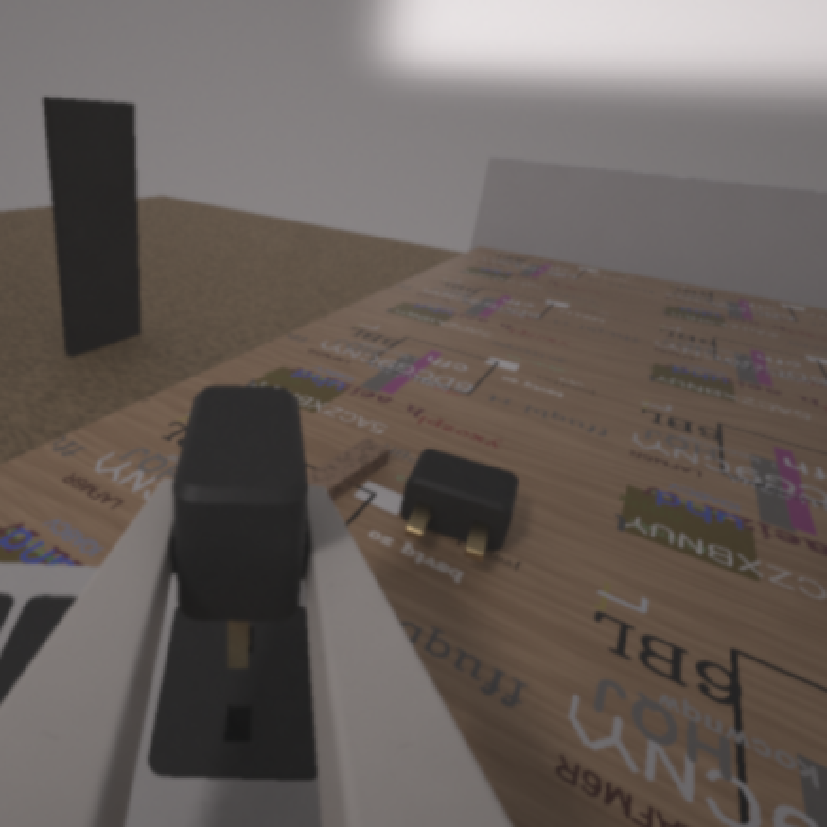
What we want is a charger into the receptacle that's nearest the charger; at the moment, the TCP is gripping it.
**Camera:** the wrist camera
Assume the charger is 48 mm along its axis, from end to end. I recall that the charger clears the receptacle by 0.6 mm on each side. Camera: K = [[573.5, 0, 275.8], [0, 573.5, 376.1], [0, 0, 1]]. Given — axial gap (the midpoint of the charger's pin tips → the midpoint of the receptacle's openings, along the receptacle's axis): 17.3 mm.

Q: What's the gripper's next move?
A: Shift the charger 0.9 mm right and 2.6 mm to the near side. Then slide it straight in.
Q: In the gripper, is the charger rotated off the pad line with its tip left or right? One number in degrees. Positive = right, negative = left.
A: 2
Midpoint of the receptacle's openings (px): [240, 677]
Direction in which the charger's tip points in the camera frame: [-0.04, 0.91, 0.42]
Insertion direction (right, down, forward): [-0.07, 0.91, 0.42]
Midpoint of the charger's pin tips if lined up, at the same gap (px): [244, 623]
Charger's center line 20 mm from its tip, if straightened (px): [245, 544]
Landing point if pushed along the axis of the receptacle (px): [237, 667]
